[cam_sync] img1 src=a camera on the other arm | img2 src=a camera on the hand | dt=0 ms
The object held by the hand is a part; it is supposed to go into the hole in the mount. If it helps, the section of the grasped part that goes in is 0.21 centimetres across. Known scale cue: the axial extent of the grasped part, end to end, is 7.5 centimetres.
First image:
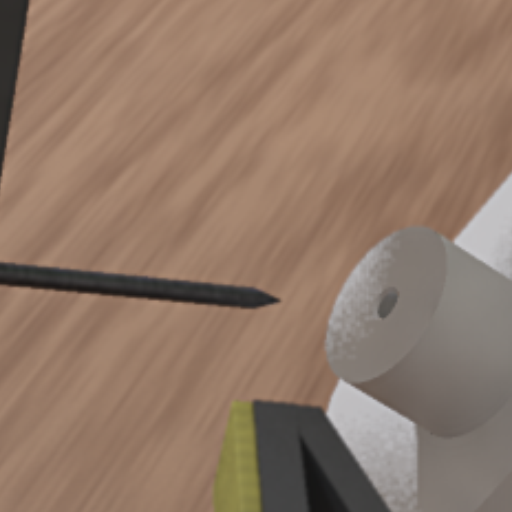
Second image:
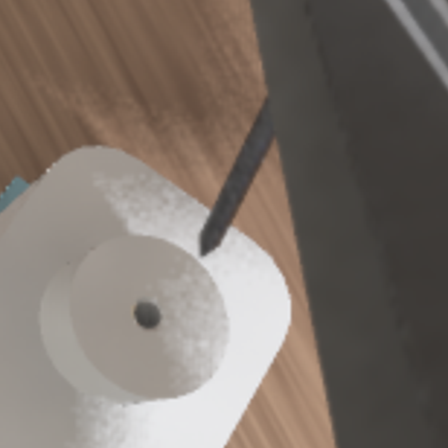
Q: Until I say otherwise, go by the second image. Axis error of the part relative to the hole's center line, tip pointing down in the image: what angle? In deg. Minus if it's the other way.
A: 22
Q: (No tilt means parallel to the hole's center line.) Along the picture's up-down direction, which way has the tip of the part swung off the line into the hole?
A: Downward
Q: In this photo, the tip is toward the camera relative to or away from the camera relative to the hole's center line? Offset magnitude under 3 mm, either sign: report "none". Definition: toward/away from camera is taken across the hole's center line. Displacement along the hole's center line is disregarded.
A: away
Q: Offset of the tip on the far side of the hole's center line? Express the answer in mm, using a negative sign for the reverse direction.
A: 4
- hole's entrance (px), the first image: [385, 303]
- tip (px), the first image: [280, 300]
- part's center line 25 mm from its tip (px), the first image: [55, 279]
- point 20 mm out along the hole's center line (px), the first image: [226, 205]
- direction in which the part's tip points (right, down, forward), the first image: [0.87, 0.13, 0.47]
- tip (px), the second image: [201, 256]
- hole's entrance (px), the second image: [148, 314]
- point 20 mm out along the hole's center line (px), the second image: [229, 286]
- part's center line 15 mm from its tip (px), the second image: [247, 164]
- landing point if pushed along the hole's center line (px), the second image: [166, 272]
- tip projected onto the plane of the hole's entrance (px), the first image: [354, 346]
